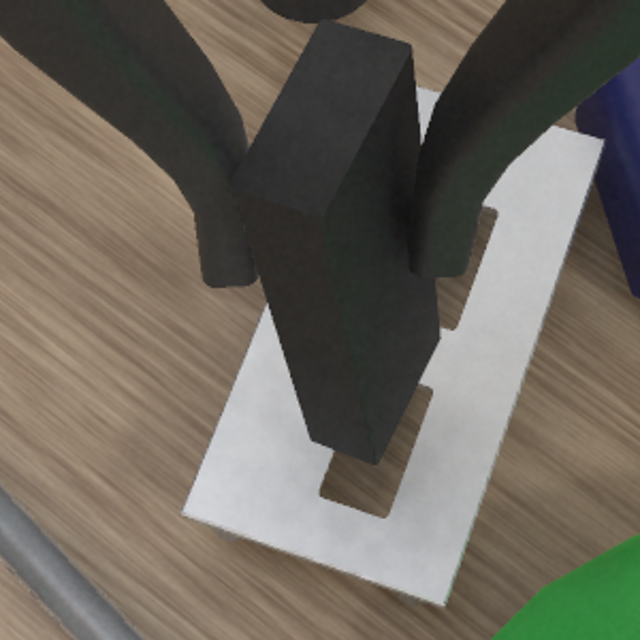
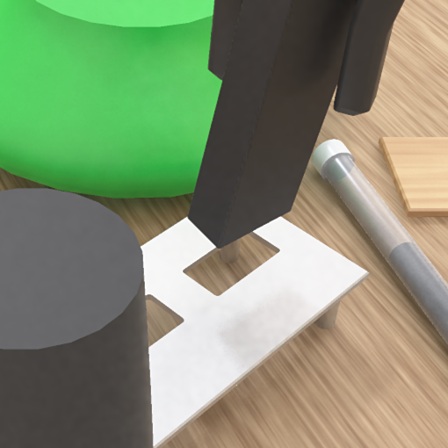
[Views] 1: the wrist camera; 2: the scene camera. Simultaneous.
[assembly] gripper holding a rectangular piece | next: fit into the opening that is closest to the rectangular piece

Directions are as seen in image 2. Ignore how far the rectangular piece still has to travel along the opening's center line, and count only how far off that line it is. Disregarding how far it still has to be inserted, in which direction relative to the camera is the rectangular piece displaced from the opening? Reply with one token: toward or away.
toward
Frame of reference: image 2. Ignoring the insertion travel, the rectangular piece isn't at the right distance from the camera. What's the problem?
It's too close to the camera.
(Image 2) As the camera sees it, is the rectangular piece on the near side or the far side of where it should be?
the near side
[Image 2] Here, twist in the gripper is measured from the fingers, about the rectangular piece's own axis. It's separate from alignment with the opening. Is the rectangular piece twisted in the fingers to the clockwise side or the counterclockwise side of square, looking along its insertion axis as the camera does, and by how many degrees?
the clockwise side, 28 degrees
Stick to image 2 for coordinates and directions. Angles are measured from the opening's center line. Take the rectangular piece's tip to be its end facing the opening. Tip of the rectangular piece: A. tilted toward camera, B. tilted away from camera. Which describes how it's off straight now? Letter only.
B
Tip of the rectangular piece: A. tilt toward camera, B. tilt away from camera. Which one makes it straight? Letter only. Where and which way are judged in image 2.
A
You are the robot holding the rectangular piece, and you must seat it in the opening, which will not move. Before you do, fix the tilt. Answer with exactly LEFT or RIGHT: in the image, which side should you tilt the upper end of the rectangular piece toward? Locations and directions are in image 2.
LEFT
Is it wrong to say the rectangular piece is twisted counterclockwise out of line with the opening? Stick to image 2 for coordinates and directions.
Yes
